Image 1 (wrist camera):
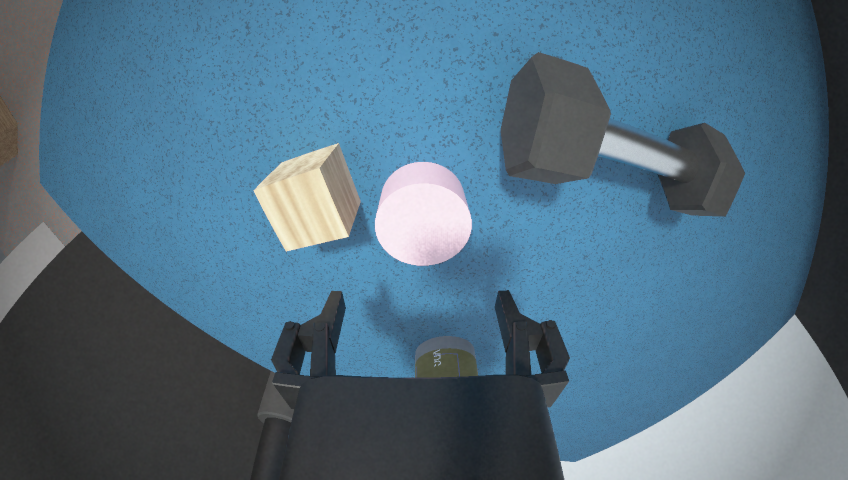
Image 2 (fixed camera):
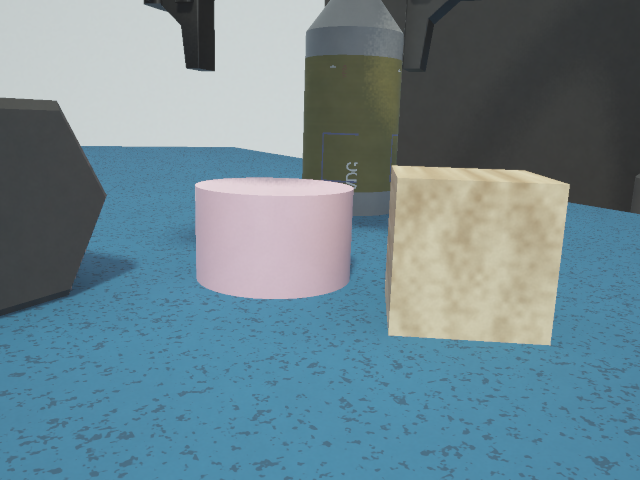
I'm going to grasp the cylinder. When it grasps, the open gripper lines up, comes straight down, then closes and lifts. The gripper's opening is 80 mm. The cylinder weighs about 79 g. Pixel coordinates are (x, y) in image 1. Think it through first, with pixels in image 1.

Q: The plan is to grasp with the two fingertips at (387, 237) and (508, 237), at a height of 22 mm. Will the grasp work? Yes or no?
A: Way in: a finger hits the cylinder at (384, 240).
Answer: No
